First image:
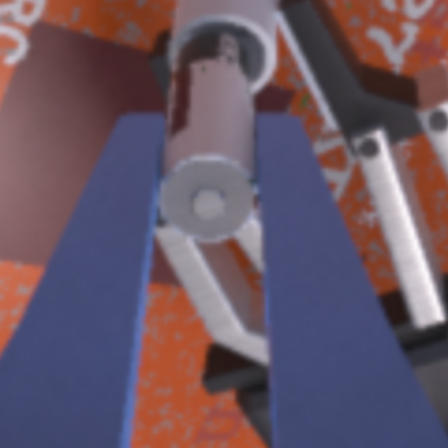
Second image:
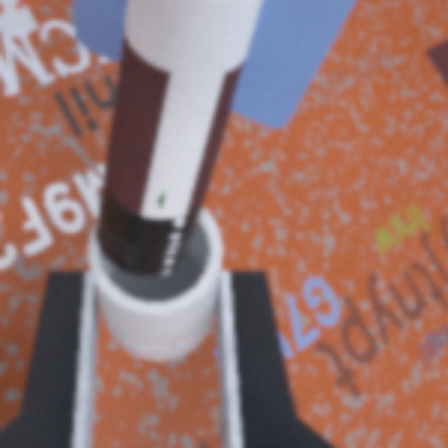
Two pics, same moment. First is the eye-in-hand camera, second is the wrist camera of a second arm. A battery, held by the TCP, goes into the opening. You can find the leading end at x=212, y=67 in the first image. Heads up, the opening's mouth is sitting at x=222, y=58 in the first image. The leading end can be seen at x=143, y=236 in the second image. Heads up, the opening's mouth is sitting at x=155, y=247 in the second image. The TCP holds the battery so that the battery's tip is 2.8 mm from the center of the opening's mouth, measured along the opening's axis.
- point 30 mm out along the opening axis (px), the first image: x=212, y=166
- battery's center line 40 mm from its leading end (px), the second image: x=188, y=28
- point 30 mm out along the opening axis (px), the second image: x=148, y=150
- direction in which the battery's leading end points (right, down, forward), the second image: [-0.14, 0.70, 0.70]
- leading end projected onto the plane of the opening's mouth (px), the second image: x=144, y=243
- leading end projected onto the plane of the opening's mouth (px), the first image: x=212, y=58
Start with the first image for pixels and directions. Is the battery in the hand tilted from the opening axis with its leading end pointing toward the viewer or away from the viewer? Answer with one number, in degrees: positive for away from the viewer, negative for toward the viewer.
16
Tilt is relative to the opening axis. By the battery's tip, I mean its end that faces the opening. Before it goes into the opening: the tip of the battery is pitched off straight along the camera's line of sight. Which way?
Away from the lens
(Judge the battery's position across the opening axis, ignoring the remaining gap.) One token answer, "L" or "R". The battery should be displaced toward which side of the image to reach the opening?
R
